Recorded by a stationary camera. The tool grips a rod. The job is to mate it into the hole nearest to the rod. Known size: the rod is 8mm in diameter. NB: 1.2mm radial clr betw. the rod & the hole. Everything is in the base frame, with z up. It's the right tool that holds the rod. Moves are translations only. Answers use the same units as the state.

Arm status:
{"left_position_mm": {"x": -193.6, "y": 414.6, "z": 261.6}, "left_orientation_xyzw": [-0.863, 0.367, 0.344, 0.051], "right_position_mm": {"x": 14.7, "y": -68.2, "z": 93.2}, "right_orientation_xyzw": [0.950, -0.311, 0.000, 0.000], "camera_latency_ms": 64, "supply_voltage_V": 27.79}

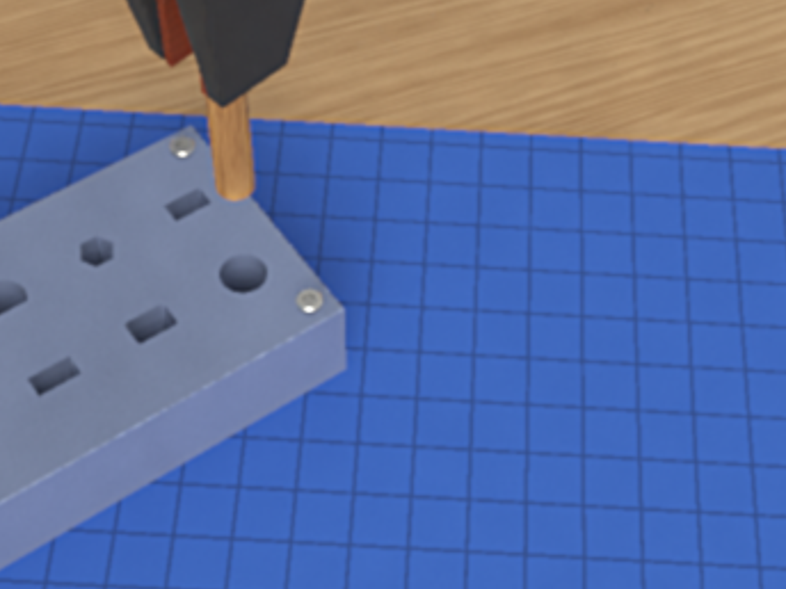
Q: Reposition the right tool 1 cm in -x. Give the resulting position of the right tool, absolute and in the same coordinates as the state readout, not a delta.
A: {"x": 4.7, "y": -68.2, "z": 93.2}

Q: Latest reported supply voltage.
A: 27.79 V

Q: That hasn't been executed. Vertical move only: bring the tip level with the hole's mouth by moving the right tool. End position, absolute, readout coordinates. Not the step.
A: {"x": 14.7, "y": -68.2, "z": 62.4}
